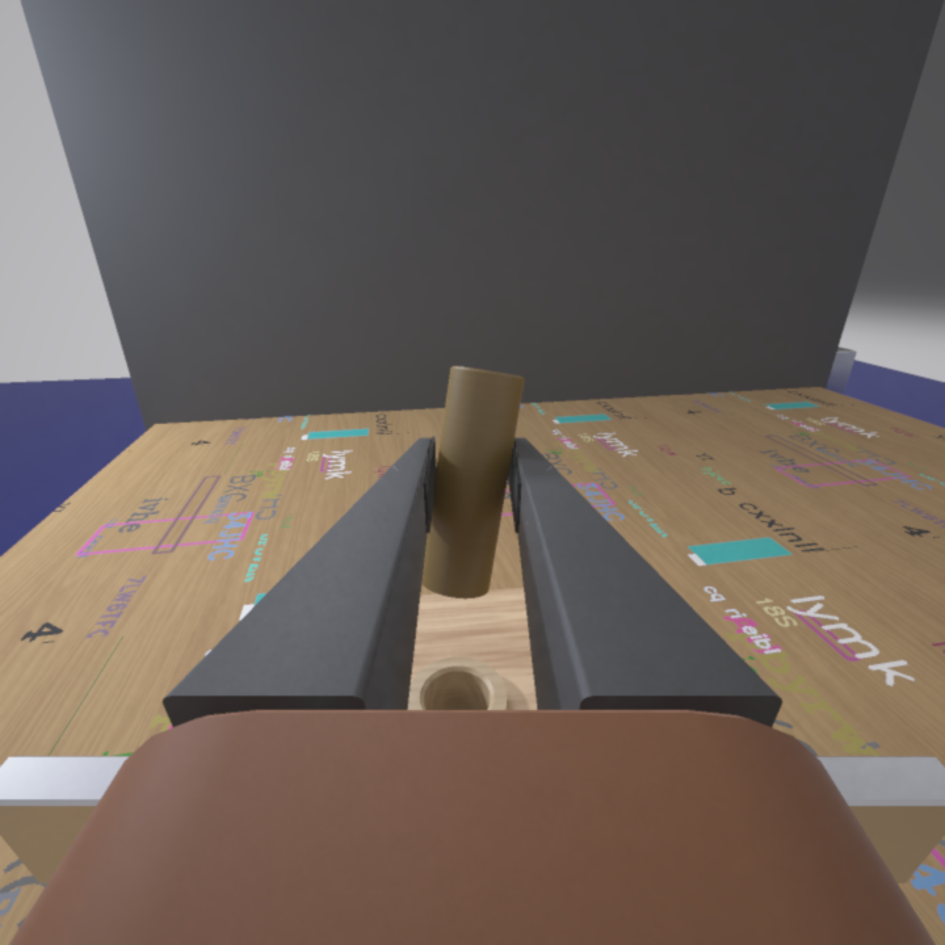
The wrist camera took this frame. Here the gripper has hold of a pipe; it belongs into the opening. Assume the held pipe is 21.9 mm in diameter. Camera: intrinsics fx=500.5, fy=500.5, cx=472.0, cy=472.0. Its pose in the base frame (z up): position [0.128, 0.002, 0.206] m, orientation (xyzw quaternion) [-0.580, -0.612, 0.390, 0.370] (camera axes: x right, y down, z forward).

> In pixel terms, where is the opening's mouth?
(457, 694)

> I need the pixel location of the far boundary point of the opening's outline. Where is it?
(456, 668)

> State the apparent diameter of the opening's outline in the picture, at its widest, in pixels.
67 px

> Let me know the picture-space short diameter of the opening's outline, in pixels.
55 px

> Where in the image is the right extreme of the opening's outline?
(490, 693)

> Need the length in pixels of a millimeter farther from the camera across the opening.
2.3

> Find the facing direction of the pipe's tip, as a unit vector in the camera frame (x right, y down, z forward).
[-0.15, 0.97, 0.17]

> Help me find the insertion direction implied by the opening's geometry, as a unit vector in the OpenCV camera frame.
[0.00, 0.91, 0.42]

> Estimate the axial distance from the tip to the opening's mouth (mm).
46 mm

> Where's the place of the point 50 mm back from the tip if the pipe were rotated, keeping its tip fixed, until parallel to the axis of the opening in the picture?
(452, 434)

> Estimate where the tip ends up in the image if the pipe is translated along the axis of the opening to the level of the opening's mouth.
(457, 689)

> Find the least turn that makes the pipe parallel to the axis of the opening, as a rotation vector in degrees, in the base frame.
[8, 15, 0]

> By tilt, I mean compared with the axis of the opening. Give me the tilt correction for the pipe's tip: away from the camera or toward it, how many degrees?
Away from the camera, 14.7°

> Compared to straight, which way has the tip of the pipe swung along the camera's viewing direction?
Toward the camera

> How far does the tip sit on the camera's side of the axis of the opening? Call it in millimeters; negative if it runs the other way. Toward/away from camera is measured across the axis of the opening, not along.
-2

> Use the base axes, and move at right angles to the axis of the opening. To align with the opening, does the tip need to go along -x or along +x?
+x

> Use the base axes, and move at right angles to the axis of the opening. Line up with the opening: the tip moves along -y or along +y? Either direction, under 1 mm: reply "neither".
neither

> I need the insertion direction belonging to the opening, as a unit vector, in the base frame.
[0.00, 0.00, -1.00]

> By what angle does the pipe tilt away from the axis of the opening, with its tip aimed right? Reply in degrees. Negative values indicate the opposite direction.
-9.3
